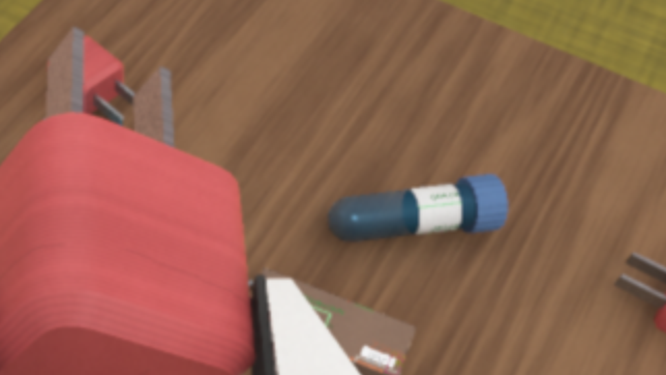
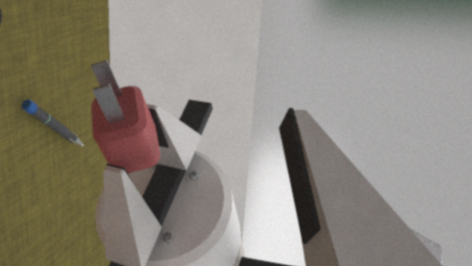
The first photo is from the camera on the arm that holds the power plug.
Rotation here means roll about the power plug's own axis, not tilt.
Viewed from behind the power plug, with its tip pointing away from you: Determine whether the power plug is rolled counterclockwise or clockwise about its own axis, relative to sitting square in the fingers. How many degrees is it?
32° clockwise
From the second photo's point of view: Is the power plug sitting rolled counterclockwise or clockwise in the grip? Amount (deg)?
32° counterclockwise
